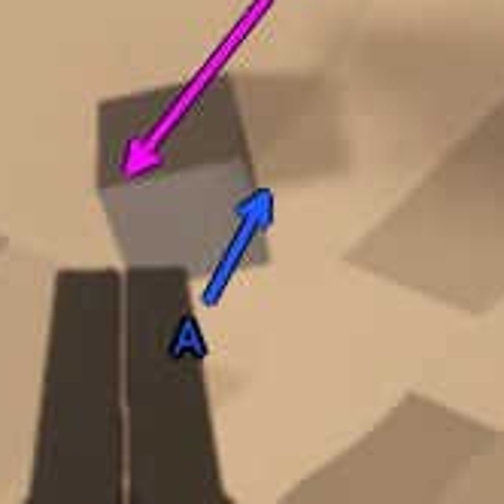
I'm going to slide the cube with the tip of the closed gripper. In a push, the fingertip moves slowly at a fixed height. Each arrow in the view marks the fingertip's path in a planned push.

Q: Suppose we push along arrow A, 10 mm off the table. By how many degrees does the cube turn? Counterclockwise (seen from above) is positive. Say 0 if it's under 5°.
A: 33
